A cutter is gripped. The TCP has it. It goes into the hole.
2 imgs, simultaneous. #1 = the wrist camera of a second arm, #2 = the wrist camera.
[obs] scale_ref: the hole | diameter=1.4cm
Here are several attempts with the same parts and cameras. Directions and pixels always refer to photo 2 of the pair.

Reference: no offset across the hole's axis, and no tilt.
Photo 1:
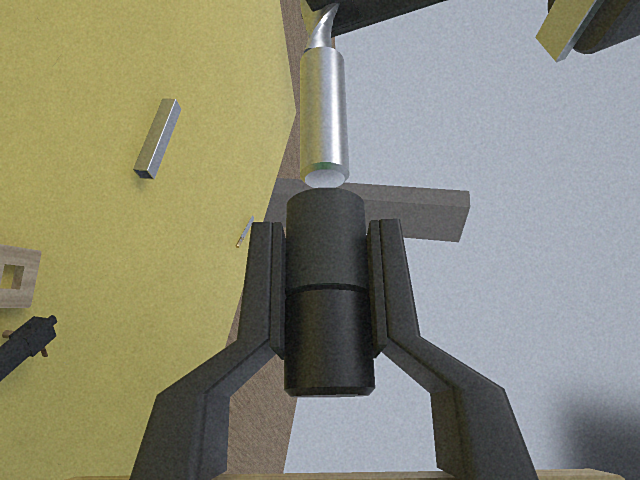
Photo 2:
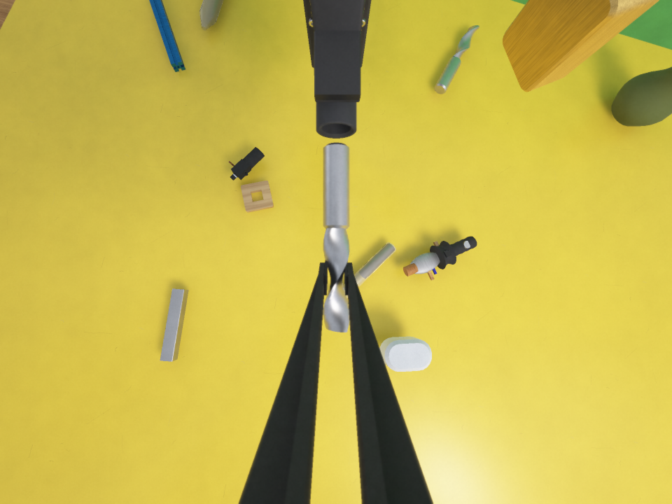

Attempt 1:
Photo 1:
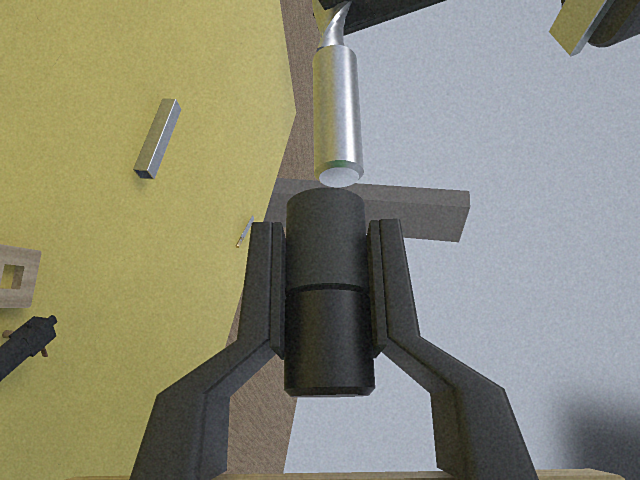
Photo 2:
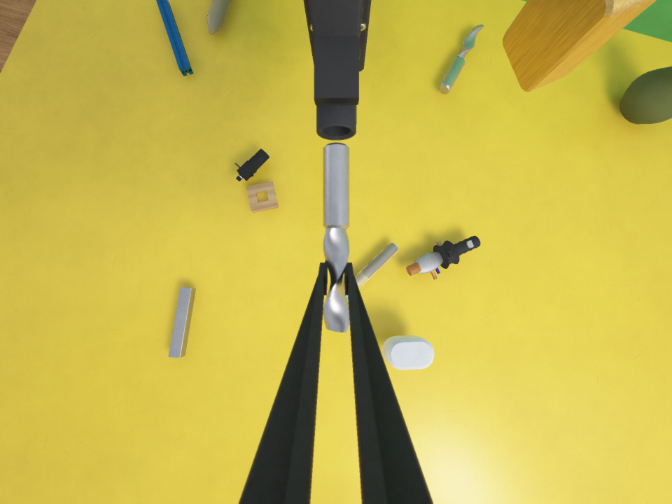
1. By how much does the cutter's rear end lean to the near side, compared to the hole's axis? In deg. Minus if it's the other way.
0
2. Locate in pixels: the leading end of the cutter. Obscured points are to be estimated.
(336, 146)
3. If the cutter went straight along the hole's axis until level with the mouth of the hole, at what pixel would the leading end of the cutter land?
(336, 130)

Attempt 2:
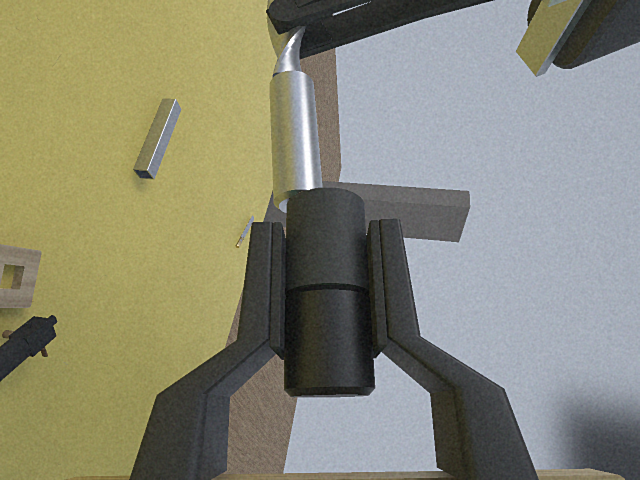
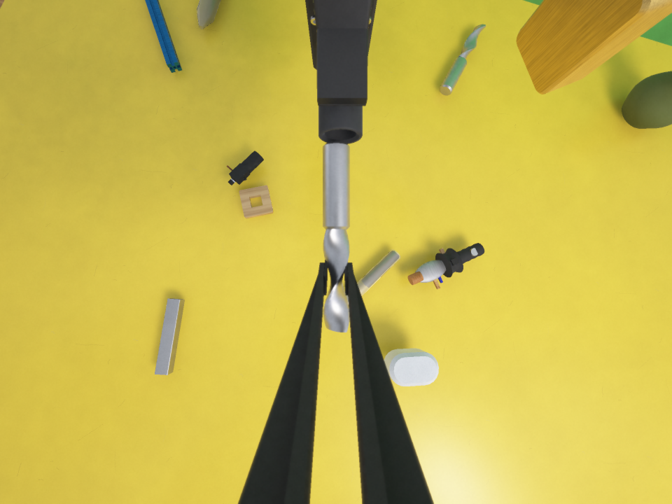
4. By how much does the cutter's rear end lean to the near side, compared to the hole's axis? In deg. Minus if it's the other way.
-3
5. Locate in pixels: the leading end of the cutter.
(336, 144)
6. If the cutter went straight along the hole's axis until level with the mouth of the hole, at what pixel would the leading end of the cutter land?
(336, 142)

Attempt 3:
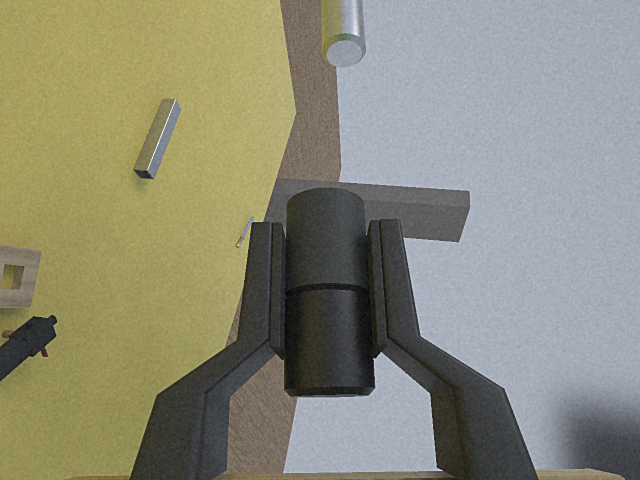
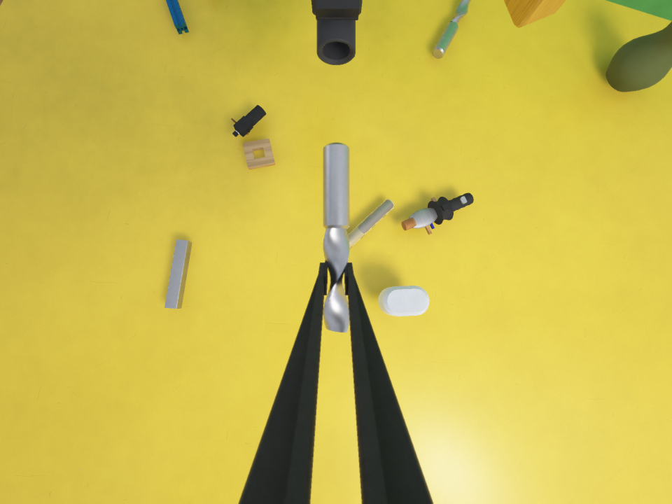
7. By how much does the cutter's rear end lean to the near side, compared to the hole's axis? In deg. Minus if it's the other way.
0
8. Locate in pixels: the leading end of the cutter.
(336, 146)
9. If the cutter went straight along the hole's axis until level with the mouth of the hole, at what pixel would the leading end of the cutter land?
(336, 44)
